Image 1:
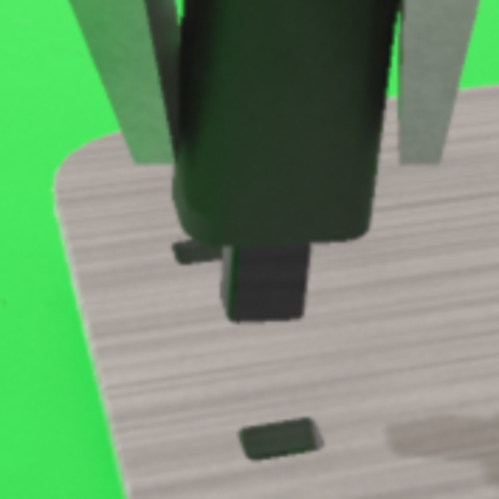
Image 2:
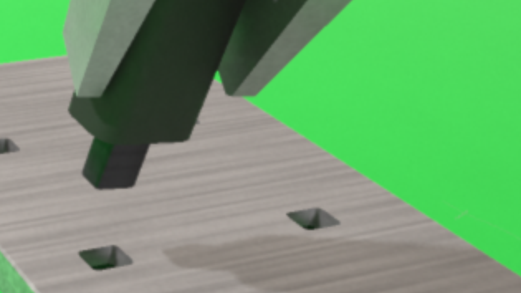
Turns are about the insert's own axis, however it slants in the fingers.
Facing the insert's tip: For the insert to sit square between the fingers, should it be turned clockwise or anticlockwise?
Anticlockwise

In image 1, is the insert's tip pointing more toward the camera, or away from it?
Away

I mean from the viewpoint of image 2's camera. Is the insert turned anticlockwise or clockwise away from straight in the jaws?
Anticlockwise

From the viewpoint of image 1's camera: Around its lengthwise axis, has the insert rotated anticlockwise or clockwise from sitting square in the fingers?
Anticlockwise

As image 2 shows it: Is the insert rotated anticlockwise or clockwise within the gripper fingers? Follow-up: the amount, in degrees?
15° anticlockwise
